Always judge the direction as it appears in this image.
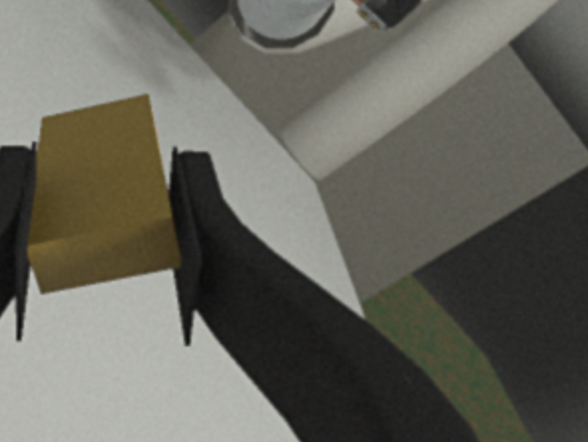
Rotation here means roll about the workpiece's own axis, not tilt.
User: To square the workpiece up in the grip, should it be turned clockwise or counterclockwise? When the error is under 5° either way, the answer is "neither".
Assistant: clockwise
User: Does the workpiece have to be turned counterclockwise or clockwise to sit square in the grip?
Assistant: clockwise
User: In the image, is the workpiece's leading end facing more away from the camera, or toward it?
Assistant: away
